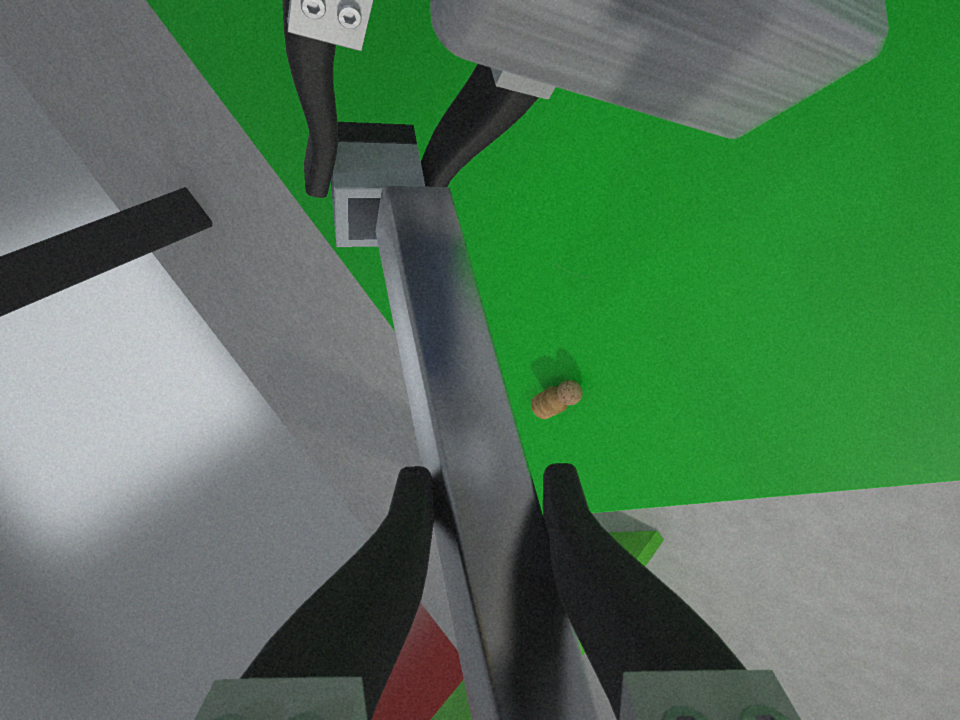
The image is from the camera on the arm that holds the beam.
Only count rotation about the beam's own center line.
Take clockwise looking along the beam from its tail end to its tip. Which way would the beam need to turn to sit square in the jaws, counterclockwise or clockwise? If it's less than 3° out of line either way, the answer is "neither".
counterclockwise
